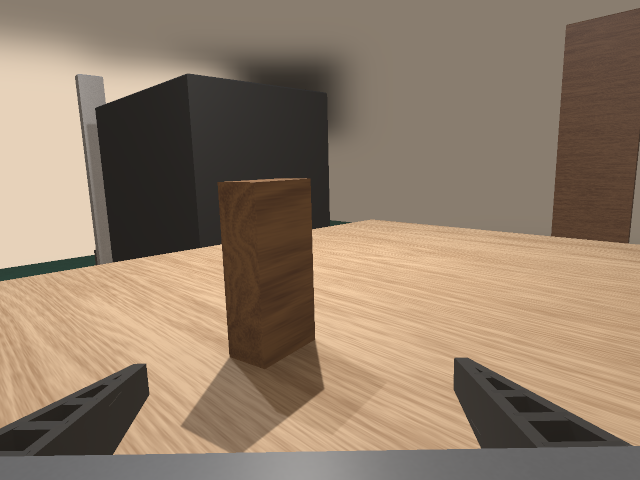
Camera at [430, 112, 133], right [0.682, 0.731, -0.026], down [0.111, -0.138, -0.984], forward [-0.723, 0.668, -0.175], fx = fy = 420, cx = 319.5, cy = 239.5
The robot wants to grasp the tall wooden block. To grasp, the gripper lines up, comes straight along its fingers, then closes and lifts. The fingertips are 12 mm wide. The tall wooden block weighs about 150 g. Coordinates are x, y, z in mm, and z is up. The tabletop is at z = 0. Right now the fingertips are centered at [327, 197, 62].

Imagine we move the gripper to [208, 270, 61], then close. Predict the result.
A finger catches its edge, and pushes it aside.

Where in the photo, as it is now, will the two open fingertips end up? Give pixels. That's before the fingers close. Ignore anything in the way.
[189, 278] and [347, 274]
